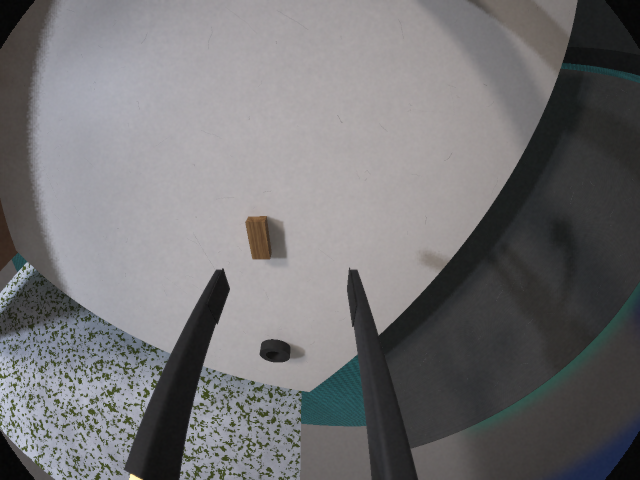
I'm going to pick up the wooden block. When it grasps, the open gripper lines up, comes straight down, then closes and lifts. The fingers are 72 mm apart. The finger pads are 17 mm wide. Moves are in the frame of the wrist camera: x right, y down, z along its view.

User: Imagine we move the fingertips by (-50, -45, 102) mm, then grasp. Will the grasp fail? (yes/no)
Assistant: no

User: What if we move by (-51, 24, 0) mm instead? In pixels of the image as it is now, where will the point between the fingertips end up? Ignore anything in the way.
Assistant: (209, 313)

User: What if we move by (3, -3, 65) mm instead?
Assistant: (299, 263)

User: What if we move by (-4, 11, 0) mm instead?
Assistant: (278, 298)

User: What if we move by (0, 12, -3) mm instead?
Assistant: (284, 301)

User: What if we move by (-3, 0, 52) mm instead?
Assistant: (290, 268)

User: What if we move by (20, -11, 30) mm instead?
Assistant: (319, 256)

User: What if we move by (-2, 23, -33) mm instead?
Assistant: (272, 340)
